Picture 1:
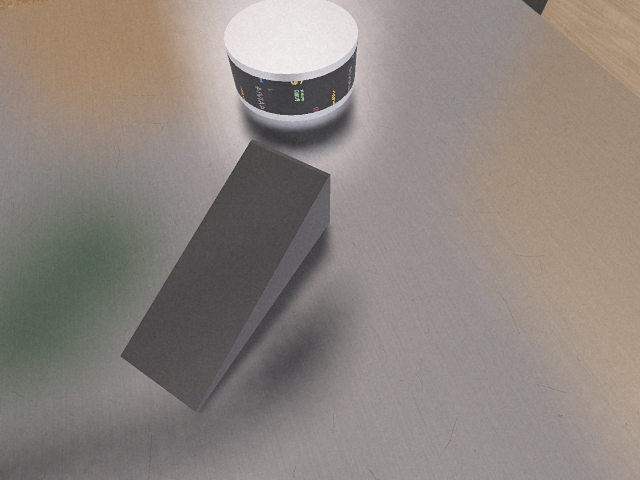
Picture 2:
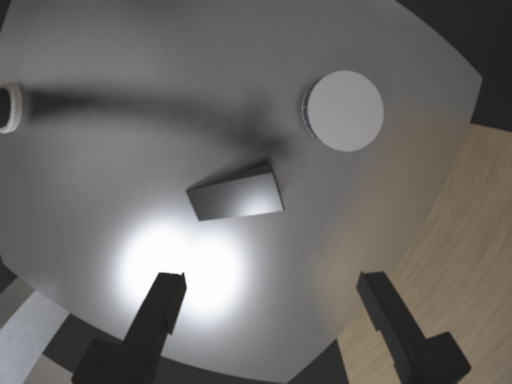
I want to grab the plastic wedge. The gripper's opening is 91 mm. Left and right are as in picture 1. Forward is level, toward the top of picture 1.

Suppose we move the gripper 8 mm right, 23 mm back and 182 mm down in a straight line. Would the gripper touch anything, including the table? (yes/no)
yes
